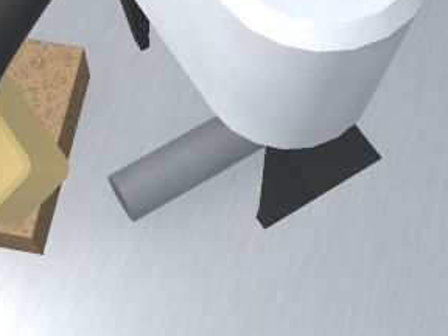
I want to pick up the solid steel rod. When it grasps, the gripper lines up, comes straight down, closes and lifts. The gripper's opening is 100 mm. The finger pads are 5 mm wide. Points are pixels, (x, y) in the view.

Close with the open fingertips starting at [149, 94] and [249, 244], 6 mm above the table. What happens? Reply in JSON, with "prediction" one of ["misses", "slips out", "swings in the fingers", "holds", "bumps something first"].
{"prediction": "holds"}
